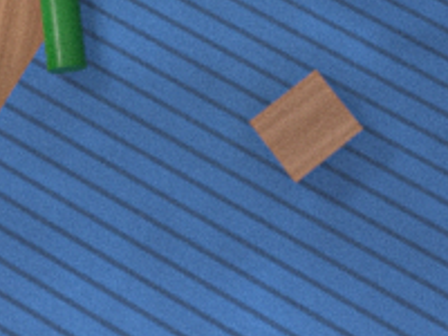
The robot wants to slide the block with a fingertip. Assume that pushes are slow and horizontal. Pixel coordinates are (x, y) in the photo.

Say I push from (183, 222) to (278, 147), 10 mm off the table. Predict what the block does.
It slides along with almost no turn.
